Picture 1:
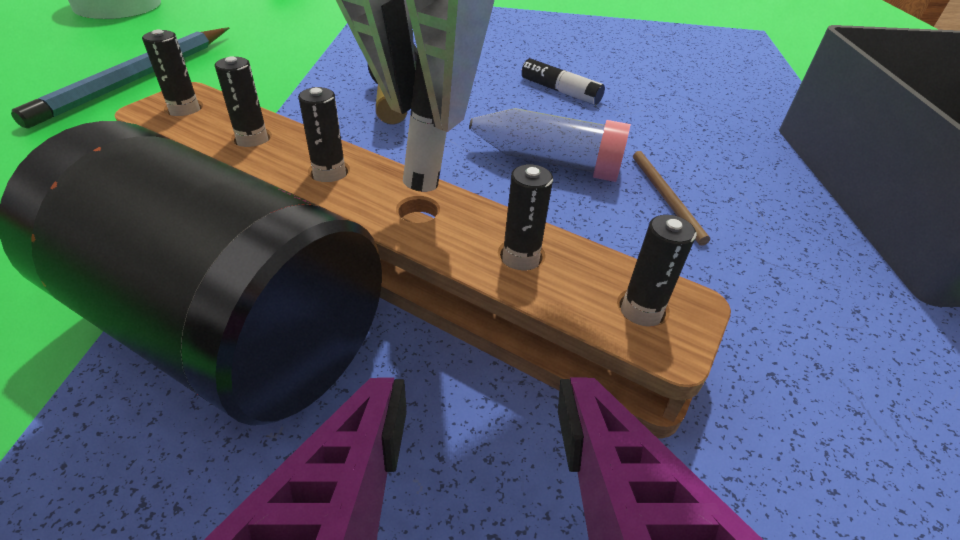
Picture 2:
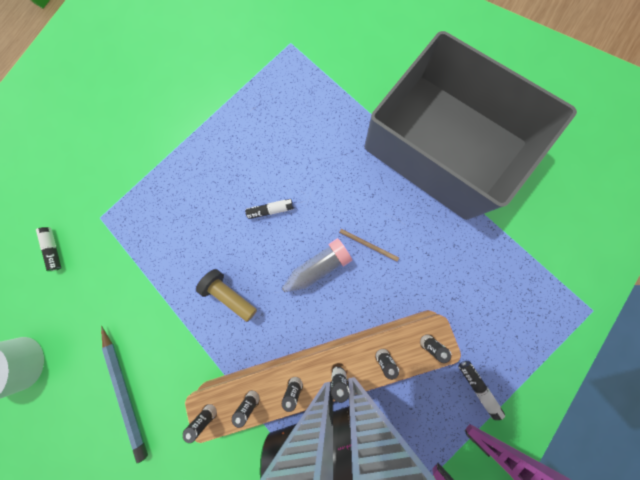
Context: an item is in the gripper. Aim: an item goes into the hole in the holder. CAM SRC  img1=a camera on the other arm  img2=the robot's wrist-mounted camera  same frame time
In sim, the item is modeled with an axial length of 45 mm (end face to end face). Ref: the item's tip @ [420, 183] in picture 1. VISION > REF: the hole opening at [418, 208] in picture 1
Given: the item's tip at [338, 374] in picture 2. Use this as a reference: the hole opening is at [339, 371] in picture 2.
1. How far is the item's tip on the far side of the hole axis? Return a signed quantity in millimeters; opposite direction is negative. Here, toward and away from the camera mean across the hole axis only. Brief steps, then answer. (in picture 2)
Picture 2: tip at [338, 374], hole at [339, 371]
Picture 1: tip at [420, 183], hole at [418, 208]
Let g be the gap along the axis, d the offset away from picture 2's camera, and s the offset to the right in picture 2
s ≈ -0.3 mm
In picture 2 it looks 1.9 mm out along the axis: 0.36 g + 0.93 d = 1.9
In picture 1 it looks 7.4 mm out along the axis: 0.79 g - 0.35 d - 0.5 s = 7.4
Solving: g = 8.6 mm, d = -1.3 mm
Final answer: -1.3
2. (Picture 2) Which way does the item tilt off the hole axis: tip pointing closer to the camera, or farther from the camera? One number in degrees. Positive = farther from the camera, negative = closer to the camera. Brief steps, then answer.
If it were straight, the item would be seen about 22° from end-on
It's seen about 12° from end-on
Its rear end leans 22 - 12 = 10° closer to the camera, so its tip points farther from the camera
Final answer: 10
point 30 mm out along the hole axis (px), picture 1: [414, 119]
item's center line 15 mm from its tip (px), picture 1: [426, 136]
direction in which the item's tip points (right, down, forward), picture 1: [-0.19, 0.78, 0.60]
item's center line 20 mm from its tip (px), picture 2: [339, 381]
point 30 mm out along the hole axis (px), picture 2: [339, 390]
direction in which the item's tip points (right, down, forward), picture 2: [0.07, 0.30, 0.95]
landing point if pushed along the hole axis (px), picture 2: [338, 369]
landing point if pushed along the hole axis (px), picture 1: [421, 206]
